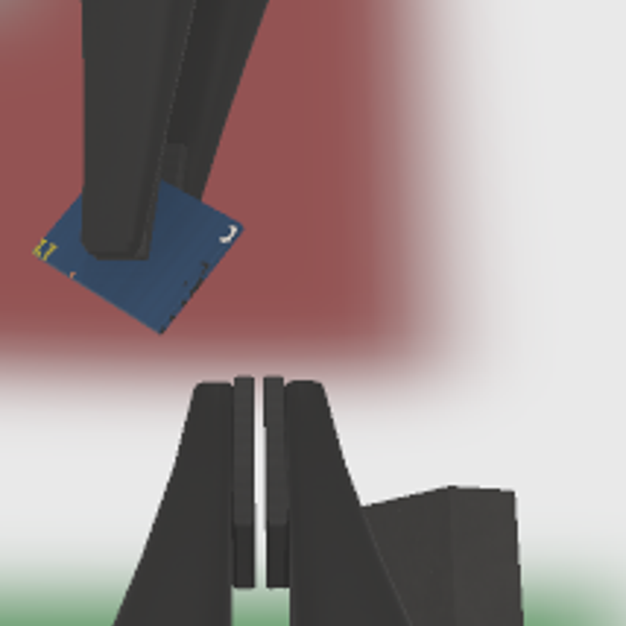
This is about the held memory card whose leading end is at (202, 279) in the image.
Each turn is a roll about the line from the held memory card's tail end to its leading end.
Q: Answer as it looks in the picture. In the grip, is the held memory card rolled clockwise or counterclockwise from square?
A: Clockwise
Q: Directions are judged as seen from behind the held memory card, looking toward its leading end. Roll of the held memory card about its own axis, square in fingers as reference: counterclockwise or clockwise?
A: Counterclockwise
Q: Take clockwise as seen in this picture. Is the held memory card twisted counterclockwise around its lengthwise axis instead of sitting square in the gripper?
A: No
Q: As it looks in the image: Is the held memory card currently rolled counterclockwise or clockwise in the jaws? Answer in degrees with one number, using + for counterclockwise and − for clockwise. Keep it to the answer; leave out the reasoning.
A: -14
